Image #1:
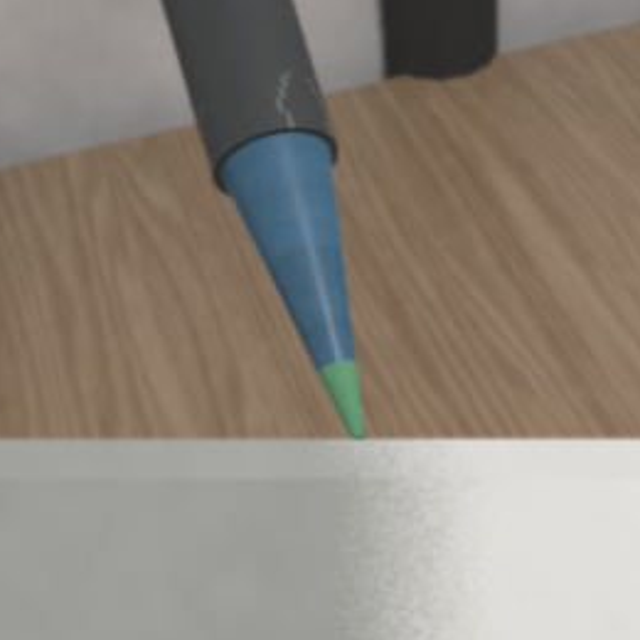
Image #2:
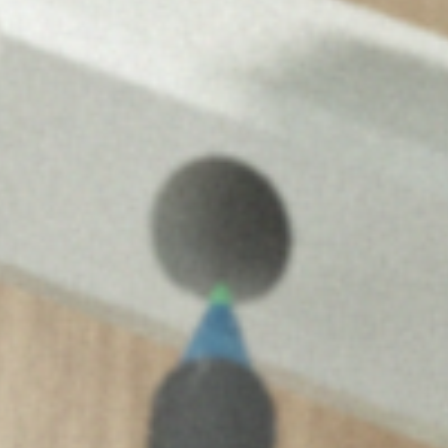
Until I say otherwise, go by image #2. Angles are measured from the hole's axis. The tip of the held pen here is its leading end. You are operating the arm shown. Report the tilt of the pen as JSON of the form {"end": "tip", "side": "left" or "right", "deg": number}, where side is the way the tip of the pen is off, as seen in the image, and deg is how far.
{"end": "tip", "side": "left", "deg": 14}
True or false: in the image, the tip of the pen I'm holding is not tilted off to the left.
False
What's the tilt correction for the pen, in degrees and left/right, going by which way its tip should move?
14° right
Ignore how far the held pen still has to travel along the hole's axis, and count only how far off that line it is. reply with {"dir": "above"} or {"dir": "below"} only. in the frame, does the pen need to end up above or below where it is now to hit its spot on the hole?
{"dir": "above"}
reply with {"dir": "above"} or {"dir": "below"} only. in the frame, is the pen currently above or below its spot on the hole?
{"dir": "below"}
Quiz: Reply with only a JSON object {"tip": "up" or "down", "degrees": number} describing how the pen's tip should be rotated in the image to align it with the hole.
{"tip": "down", "degrees": 13}
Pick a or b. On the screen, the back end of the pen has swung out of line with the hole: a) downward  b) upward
a
